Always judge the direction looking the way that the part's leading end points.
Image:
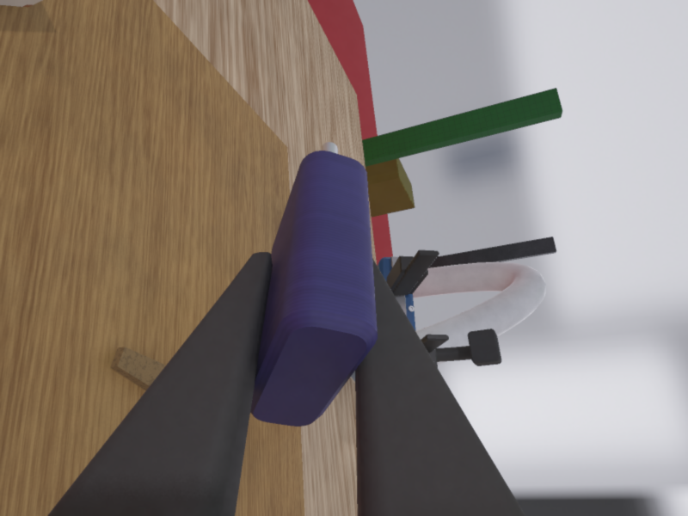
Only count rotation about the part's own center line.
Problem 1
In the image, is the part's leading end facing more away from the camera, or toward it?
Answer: Away
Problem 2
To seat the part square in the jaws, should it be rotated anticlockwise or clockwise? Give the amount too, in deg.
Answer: 18° anticlockwise
